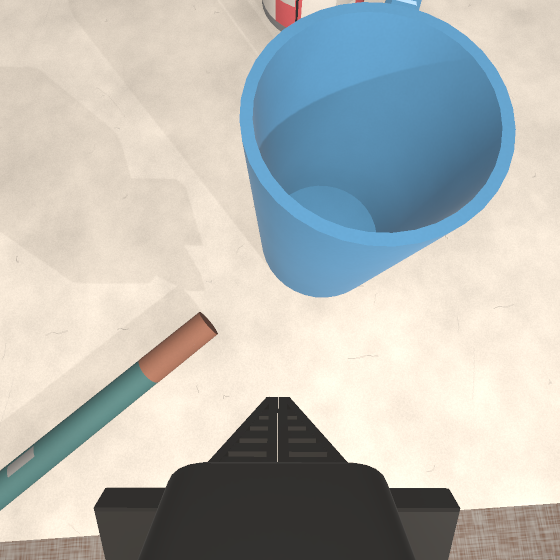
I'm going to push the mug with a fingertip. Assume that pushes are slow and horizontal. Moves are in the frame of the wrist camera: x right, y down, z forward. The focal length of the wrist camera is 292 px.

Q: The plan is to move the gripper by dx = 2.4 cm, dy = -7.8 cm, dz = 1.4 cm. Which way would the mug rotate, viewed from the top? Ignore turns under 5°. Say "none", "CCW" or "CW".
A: none

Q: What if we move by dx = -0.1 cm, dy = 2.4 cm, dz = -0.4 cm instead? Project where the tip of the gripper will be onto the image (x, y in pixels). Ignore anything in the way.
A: (275, 466)

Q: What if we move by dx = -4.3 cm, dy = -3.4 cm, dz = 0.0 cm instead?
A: (175, 321)
